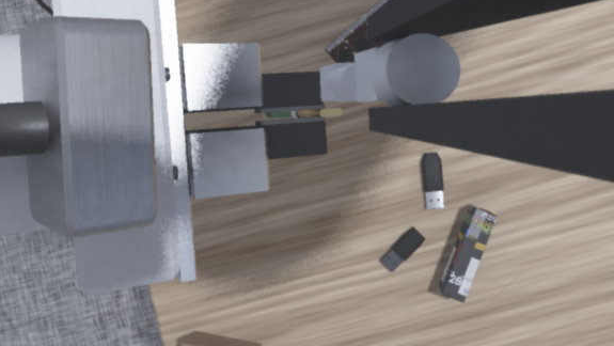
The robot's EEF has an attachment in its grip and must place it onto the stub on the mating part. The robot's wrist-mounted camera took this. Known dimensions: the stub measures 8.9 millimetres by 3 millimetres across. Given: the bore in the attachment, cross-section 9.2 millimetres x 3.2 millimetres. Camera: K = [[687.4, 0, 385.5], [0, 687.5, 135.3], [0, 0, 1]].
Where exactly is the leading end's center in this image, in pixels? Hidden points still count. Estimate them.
[345, 83]
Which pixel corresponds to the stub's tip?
[331, 112]
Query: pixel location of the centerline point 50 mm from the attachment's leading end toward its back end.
[399, 74]
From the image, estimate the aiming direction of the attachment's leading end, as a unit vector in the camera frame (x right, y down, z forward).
[-0.35, -0.02, 0.94]
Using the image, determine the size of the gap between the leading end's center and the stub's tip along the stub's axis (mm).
26.3 mm
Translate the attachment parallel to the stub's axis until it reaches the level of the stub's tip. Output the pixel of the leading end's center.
[324, 86]
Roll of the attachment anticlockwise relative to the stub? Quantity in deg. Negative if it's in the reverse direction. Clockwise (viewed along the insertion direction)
-2
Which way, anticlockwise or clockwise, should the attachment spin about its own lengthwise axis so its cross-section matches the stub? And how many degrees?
anticlockwise, 2°
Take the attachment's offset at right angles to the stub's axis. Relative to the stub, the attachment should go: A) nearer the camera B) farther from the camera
B
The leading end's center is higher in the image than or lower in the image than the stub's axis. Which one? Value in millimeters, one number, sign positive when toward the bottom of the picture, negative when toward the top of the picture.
-9.8
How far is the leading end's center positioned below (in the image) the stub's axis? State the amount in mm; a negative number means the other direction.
-9.8
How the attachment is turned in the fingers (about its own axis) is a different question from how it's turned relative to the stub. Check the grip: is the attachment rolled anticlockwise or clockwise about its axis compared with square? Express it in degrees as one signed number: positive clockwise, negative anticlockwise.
-1
